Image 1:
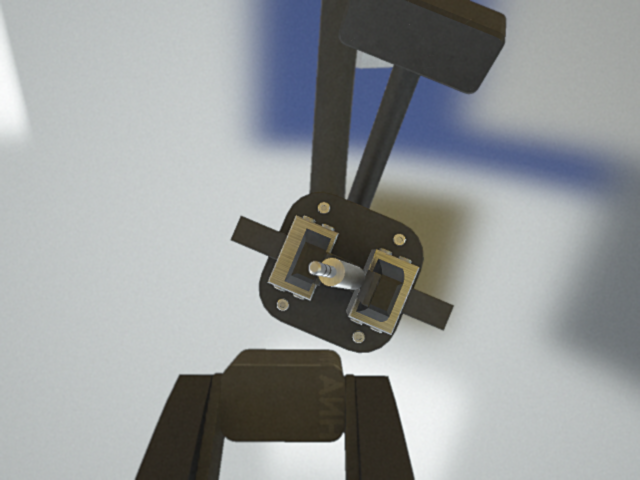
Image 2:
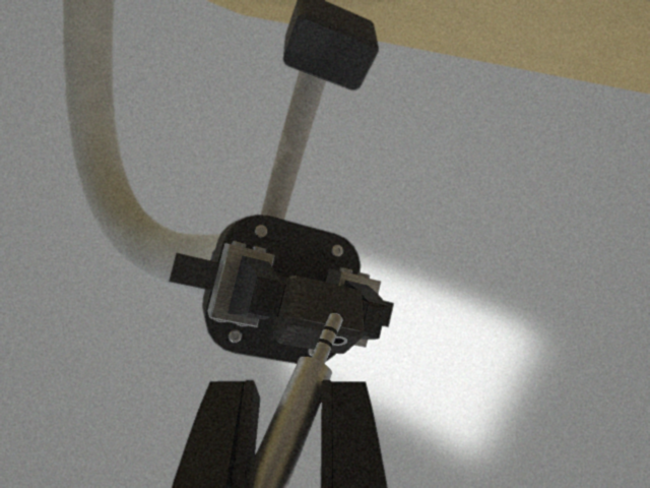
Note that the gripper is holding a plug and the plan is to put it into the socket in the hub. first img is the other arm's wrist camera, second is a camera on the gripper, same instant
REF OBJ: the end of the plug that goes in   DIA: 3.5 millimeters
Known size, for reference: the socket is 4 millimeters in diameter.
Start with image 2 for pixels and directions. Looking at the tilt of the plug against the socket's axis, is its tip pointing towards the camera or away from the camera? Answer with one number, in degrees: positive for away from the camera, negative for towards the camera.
2
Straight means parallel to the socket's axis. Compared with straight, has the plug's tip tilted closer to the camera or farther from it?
Farther from the camera.
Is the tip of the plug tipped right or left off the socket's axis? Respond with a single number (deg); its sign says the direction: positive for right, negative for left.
21
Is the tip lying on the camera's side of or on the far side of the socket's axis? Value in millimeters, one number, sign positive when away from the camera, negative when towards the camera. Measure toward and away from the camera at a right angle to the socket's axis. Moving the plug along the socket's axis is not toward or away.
-28
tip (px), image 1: [314, 267]
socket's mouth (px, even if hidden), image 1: [266, 371]
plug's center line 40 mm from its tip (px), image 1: [355, 278]
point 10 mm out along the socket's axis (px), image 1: [271, 361]
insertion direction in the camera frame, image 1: [-0.01, -0.03, -1.00]
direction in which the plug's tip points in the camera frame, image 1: [-0.35, -0.15, -0.93]
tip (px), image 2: [336, 315]
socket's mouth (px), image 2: [337, 340]
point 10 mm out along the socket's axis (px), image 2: [338, 372]
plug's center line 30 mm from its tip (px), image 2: [285, 436]
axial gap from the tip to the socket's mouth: 7 mm
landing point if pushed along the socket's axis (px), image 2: [336, 291]
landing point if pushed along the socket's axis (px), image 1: [313, 268]
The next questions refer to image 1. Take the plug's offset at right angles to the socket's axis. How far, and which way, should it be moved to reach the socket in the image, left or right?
11 mm left
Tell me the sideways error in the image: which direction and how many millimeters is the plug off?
Right, 11 mm
